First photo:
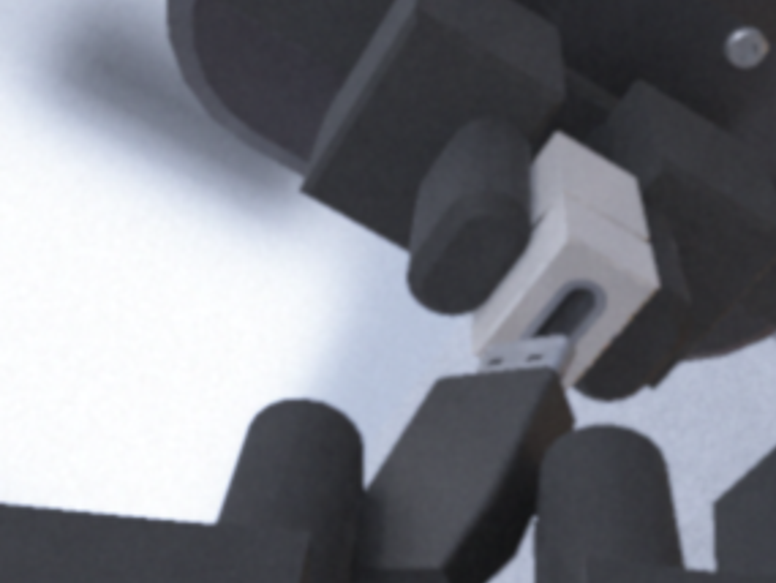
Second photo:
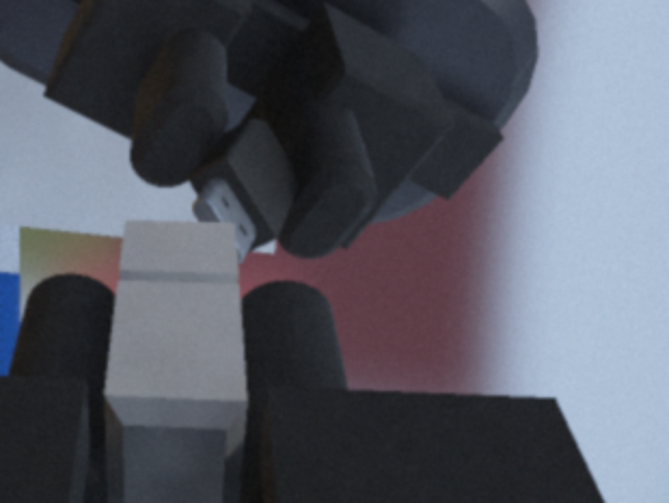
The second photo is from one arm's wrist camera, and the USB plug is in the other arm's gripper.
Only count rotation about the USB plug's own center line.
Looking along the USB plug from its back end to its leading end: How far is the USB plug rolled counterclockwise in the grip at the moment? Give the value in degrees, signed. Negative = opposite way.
25.1

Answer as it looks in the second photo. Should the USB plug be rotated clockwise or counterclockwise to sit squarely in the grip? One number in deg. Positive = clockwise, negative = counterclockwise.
-25.1

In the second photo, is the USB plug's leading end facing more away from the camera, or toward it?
Toward
